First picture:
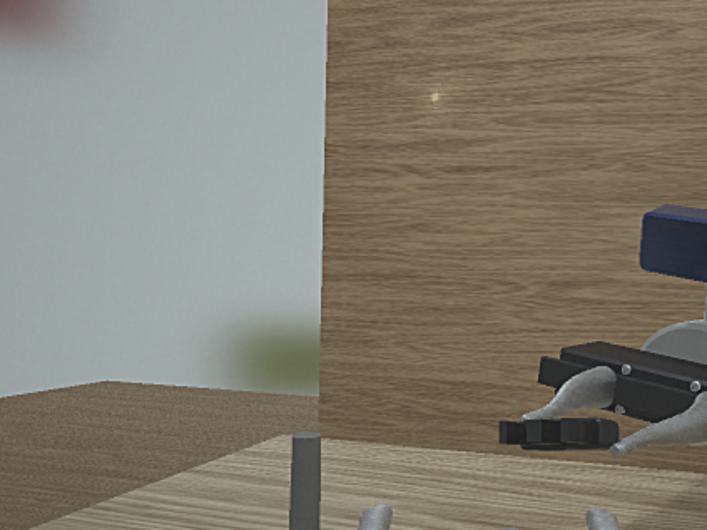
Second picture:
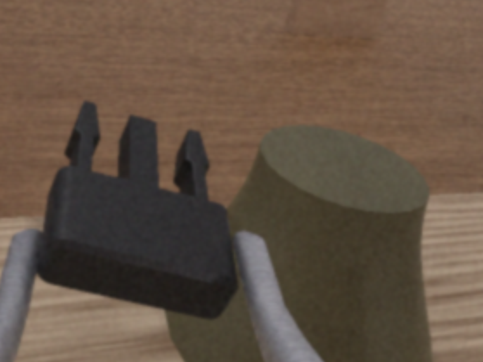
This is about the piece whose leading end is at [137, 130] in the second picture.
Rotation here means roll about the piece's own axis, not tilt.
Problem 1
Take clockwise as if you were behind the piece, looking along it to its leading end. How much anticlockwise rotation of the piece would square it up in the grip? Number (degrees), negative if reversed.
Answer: 17

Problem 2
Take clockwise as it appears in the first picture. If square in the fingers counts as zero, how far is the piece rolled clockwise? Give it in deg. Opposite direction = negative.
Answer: -17

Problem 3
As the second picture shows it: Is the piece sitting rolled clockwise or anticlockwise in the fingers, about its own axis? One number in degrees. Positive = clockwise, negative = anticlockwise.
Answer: 17

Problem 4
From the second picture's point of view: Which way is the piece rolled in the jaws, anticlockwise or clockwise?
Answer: Clockwise
